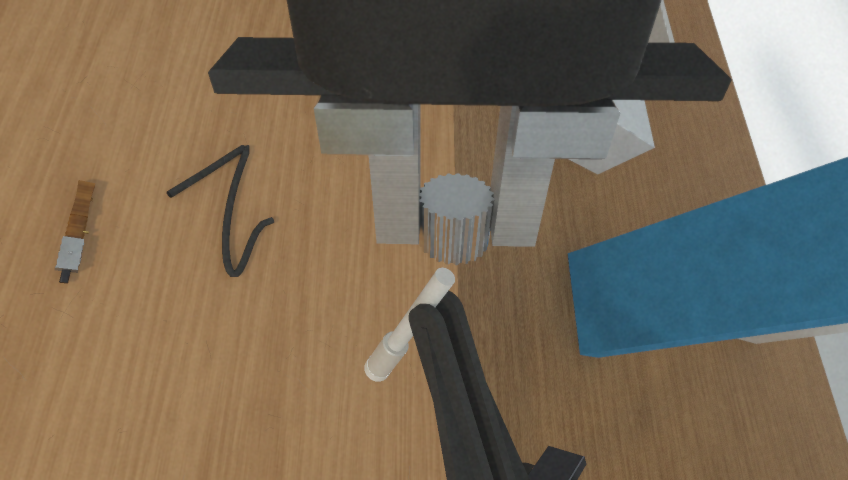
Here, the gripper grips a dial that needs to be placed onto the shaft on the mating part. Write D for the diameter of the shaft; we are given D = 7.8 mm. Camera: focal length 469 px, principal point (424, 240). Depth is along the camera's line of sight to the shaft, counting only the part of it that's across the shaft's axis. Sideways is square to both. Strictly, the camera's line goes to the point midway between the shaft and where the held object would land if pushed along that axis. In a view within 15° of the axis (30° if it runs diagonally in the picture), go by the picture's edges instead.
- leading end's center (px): (453, 240)
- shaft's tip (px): (445, 276)
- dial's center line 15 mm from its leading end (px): (455, 205)
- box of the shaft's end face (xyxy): [435, 267, 455, 285]
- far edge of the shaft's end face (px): (449, 270)
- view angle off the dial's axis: 47 degrees
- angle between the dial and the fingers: 0 degrees
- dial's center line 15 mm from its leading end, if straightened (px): (473, 210)
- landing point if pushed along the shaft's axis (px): (433, 268)
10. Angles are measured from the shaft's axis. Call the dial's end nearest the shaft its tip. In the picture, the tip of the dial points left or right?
right
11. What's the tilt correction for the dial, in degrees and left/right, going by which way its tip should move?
22° left
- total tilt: 23 degrees
